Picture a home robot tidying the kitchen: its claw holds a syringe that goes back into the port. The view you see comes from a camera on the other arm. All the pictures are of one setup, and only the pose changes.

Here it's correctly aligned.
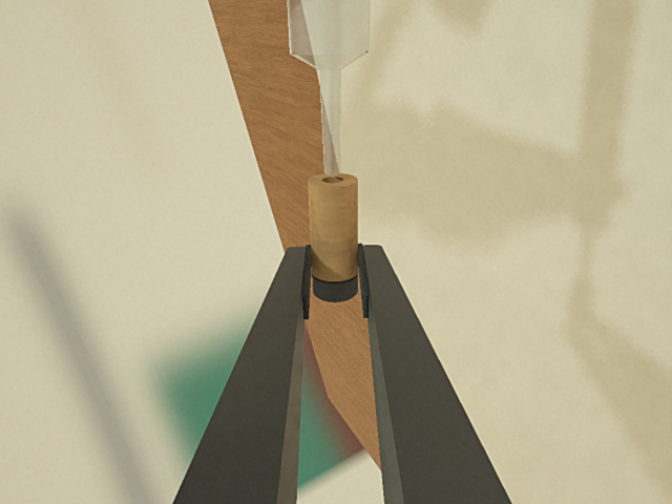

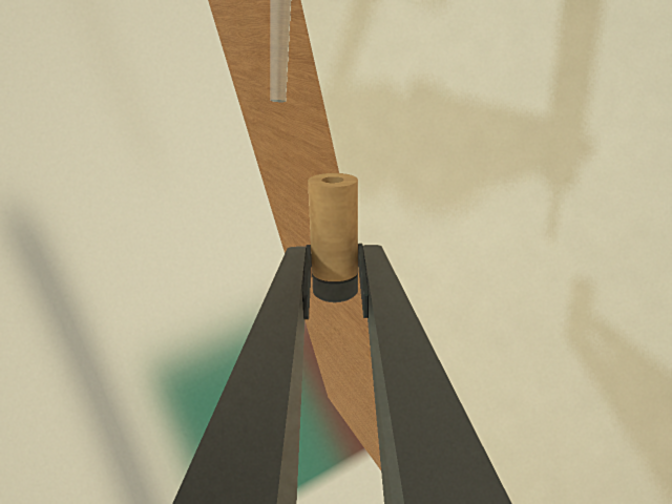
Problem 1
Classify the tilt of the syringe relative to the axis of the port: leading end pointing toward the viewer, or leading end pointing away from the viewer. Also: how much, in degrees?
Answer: 1 degree away

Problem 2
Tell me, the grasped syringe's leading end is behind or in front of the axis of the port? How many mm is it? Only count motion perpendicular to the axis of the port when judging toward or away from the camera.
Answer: 11.5 mm behind

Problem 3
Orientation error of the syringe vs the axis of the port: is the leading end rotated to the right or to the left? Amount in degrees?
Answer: 5 degrees left
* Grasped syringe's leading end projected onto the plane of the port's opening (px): (282, 167)
